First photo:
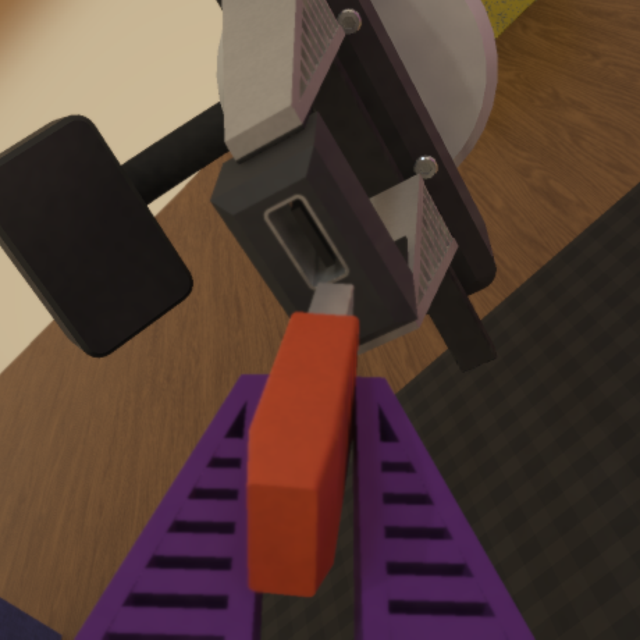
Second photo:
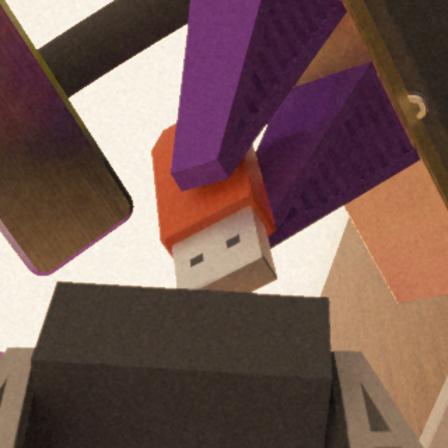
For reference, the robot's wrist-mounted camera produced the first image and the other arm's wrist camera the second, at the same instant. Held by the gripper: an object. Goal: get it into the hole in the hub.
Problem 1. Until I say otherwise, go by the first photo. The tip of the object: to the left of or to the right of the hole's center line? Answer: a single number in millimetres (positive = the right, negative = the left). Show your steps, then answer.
Tip at (334, 327), hole at (307, 243)
Gap along the axis ≈ 10.5 mm
Pushed straight in, it lands at (336, 286)
Its miss has a component of 31.7 px to the right
Scale that way ≈ 7.46 px/mm
Offset = 31.7 / 7.46 = 4.2 mm
Answer: 4.2

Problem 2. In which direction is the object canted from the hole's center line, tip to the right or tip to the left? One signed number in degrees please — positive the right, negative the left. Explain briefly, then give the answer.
Tip at (334, 327)
30 mm back along its center line: (303, 454)
If it were straight, that would be at (328, 492)
The difference has a component of 27.6 px to the left
At about 10.49 px/mm, that's 27.6 / 10.49 = 2.6 mm
Its tail end leans asin(2.6 / 30) = 5° that way, so its tip points to the right
Answer: 5

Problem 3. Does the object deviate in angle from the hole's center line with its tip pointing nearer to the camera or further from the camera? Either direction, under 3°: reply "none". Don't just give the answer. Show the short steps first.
If it were straight, the object would be seen about 32° from end-on
It's seen about 24° from end-on
Its tail end leans 32 - 24 = 8° nearer to the camera, so its tip points further from the camera
Answer: further

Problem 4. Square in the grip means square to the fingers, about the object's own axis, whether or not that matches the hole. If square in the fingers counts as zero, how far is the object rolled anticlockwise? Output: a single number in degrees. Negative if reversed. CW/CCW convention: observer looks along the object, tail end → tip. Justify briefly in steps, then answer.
Across its tip, its midline runs from (316, 326) to (352, 328)
Square in the fingers, that would run from (316, 326) to (352, 328)
So it's rolled about 0°
Answer: 0

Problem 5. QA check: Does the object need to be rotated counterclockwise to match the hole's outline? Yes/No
Yes

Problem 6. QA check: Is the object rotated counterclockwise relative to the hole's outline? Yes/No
No

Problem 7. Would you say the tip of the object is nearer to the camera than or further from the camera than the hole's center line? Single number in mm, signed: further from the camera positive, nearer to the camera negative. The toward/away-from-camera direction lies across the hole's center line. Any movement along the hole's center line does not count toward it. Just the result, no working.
6.2

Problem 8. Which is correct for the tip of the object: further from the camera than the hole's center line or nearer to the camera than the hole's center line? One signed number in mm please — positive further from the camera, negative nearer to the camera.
6.2
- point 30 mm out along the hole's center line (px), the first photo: (293, 374)
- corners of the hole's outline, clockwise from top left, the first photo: (265, 214), (299, 196), (347, 272), (314, 288)
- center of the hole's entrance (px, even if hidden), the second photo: (157, 336)
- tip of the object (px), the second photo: (228, 289)
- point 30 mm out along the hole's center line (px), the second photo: (182, 203)
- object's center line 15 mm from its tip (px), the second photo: (216, 224)
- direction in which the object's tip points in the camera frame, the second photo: [0.09, 0.59, -0.80]
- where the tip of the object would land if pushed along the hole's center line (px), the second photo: (222, 342)
